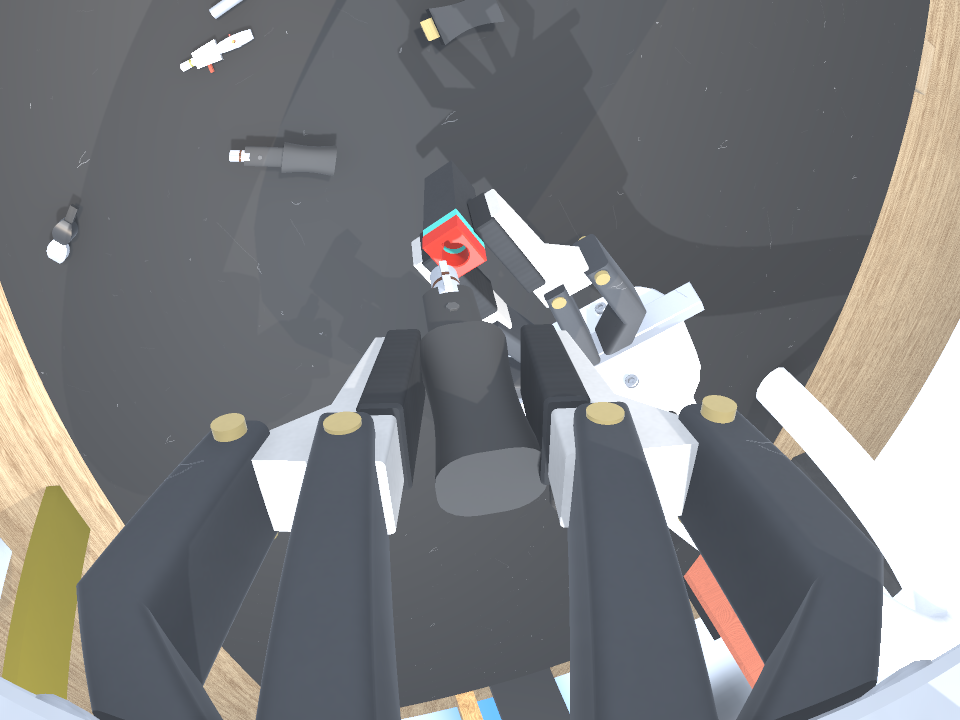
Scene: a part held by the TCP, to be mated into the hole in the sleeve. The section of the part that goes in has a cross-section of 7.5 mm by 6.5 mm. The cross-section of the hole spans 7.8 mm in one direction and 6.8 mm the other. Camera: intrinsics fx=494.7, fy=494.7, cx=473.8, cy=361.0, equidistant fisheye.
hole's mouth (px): (455, 255)
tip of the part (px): (443, 275)
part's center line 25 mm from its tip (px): (458, 341)
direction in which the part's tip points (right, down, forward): [-0.17, -0.65, 0.75]
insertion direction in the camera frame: [-0.07, -0.70, 0.71]

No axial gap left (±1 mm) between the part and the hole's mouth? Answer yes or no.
no
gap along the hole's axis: 7 mm

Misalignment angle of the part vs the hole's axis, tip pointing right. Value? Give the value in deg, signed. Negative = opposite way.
-6

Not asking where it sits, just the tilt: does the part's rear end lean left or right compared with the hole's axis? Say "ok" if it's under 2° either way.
right

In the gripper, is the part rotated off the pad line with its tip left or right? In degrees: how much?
left, 8°

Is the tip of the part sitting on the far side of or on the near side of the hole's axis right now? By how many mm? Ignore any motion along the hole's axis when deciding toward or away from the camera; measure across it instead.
far side, 1 mm

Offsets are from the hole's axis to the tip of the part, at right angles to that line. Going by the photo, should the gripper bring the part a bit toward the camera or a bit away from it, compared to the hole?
A bit toward the camera, 1 mm.

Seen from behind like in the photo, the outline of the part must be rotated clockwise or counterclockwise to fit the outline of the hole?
counterclockwise

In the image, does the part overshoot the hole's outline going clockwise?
Yes.

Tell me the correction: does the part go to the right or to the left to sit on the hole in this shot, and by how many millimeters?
To the right, 3 millimeters

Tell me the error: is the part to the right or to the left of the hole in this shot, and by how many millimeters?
To the left, 3 millimeters

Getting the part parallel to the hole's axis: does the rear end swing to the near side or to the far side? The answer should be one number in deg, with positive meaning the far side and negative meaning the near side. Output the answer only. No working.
+4

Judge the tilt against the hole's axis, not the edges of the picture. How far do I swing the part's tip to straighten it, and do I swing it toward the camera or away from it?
4°, toward the camera
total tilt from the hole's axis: 7°
